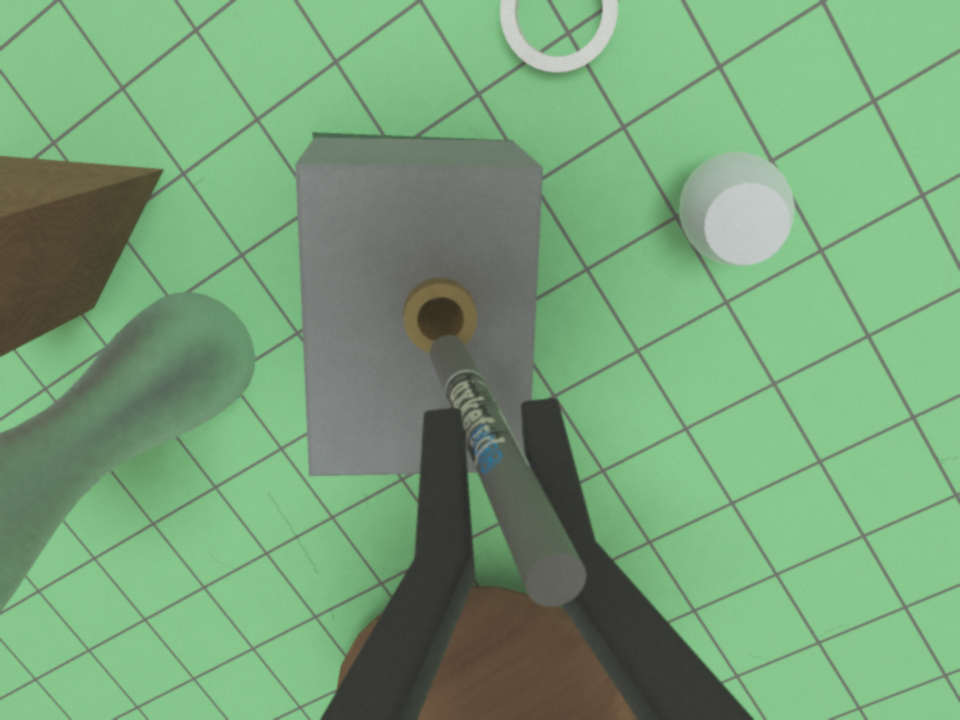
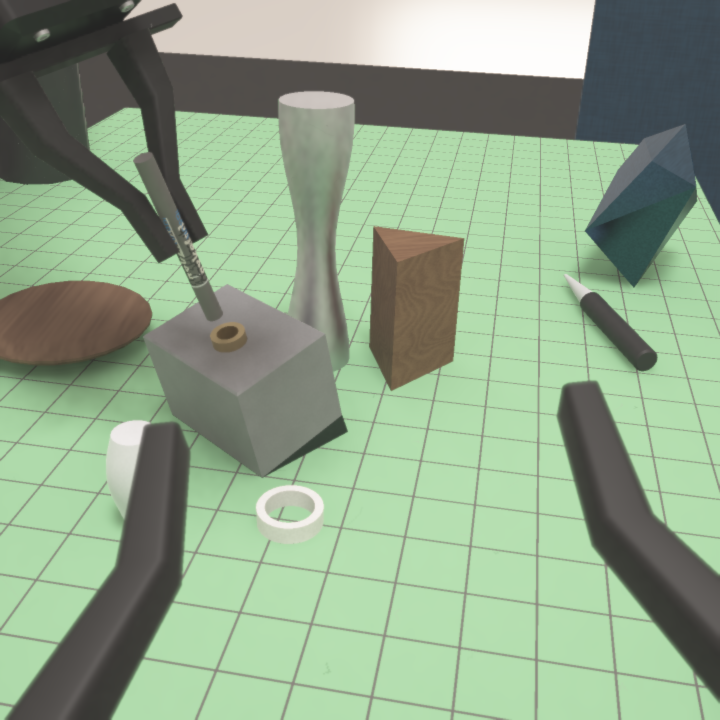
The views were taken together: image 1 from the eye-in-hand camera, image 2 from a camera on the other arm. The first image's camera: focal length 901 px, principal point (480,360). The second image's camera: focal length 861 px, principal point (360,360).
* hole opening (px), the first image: (440,319)
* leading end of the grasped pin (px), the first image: (448,352)
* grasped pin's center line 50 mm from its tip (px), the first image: (512,488)
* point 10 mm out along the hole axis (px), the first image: (443,336)
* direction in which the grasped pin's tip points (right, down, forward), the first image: [-0.20, -0.36, 0.91]
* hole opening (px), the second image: (227,332)
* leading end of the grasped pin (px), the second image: (214,315)
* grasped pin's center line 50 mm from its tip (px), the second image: (165,208)
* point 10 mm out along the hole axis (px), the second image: (221,312)
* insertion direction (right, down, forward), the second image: [0.14, 0.77, 0.62]
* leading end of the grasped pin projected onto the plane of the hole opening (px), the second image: (219,330)
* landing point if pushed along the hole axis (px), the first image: (445,339)
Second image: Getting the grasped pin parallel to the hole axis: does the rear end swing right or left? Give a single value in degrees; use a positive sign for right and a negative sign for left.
6.2
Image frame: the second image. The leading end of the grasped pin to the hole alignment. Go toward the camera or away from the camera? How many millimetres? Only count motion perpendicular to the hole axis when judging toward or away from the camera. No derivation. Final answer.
toward, 3 mm
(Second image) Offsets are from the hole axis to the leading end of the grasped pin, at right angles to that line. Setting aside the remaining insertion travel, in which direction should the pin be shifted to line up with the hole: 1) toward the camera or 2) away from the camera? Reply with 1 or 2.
1
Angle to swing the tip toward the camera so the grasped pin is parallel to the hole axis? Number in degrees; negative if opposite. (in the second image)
1.7
